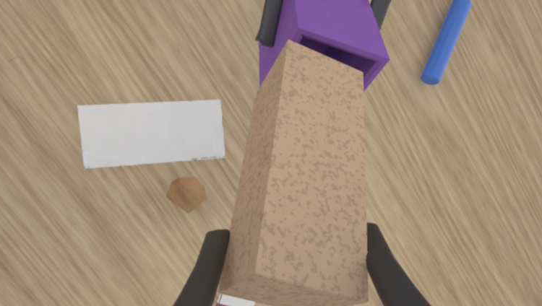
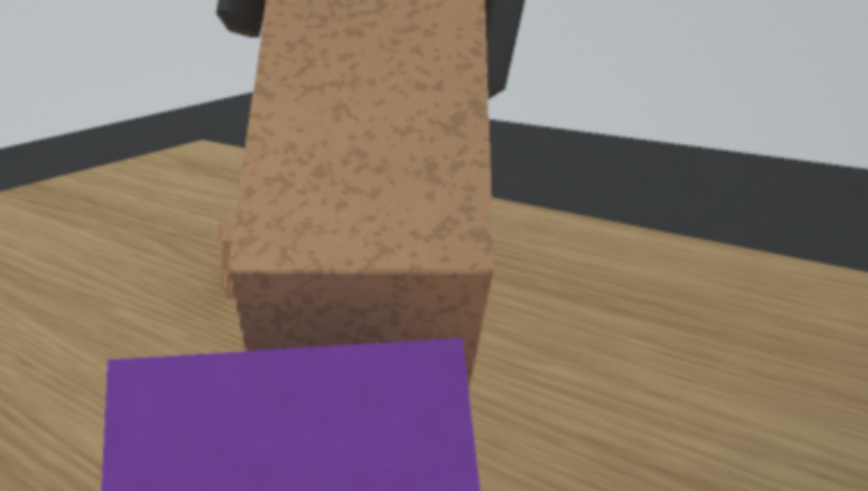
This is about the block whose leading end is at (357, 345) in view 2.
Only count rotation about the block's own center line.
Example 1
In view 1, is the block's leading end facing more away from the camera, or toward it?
away
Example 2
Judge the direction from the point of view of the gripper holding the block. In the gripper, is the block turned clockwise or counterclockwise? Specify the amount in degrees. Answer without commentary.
clockwise, 28 degrees
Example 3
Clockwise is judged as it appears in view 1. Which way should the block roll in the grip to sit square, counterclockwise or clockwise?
counterclockwise
